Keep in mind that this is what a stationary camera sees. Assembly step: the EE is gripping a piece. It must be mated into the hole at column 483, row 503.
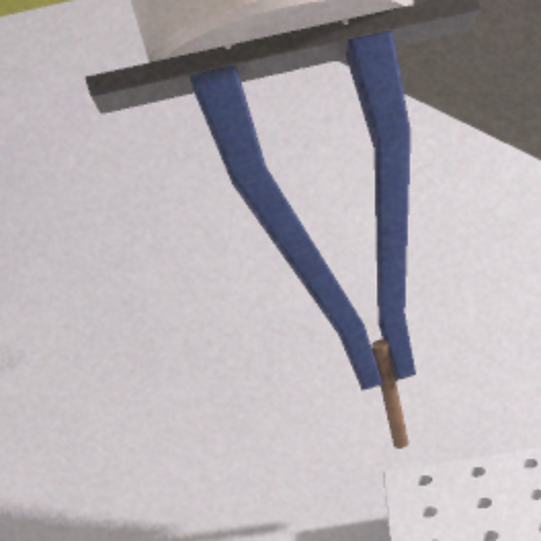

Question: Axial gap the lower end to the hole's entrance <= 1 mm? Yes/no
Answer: No
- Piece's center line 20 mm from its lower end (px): (389, 390)
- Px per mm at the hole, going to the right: 3.4
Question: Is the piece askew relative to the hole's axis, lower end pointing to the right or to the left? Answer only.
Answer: Right
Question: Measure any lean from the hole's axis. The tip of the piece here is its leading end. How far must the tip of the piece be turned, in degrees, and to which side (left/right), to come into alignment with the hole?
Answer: 3.1 degrees, left
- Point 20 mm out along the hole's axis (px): (477, 447)
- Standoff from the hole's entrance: 6.7 mm
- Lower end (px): (401, 443)
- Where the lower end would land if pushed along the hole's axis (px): (403, 461)
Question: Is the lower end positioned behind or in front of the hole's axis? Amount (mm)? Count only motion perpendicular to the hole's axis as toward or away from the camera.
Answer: 27.0 mm behind
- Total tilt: 3.2°
